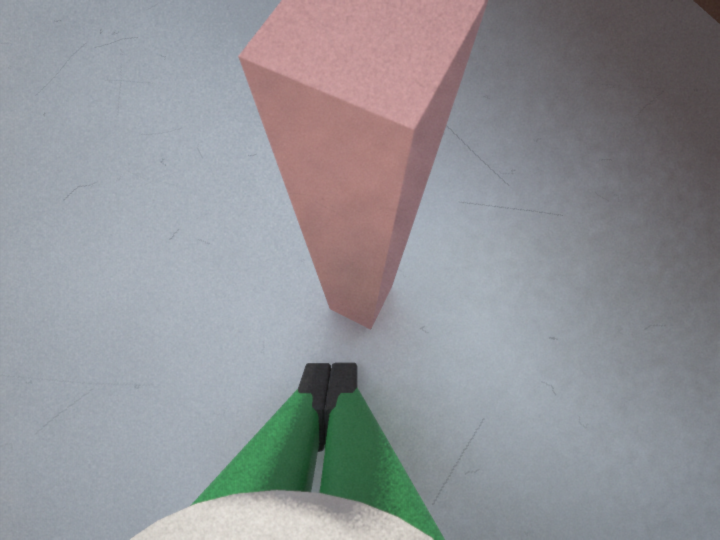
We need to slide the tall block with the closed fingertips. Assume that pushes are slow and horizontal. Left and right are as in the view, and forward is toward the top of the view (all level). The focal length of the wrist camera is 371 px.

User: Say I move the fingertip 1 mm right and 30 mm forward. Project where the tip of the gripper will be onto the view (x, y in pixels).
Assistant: (335, 301)

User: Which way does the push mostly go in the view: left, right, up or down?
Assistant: up

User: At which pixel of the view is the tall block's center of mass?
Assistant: (363, 243)

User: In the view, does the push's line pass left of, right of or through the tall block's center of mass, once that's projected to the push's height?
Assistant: Left of it

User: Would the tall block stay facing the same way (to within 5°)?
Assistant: No

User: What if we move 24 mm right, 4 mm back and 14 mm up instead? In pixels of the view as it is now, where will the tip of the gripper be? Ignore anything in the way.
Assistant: (398, 391)
